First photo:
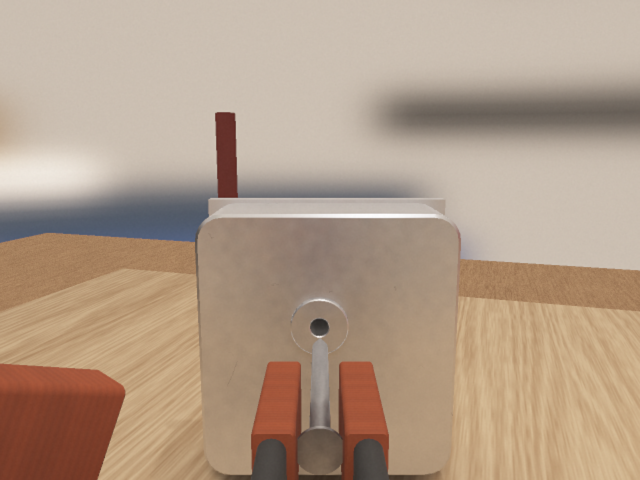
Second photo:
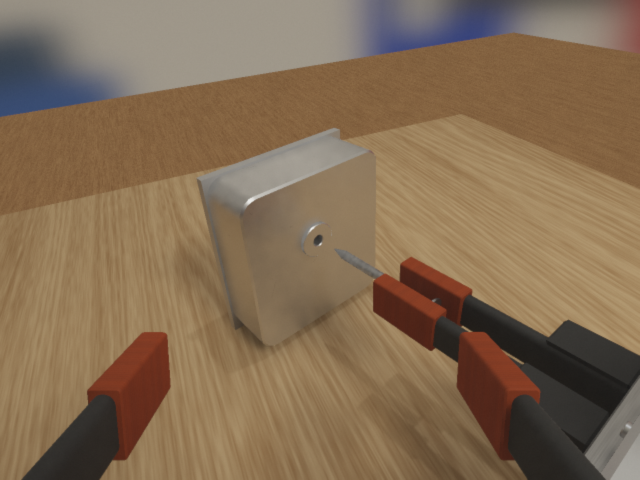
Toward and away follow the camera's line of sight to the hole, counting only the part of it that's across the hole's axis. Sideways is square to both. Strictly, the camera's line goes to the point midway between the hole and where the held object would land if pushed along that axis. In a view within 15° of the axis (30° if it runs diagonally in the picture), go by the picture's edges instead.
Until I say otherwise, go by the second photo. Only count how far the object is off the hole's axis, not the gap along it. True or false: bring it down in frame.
True

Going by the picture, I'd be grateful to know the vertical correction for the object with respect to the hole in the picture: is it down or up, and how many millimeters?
Down, 1 mm
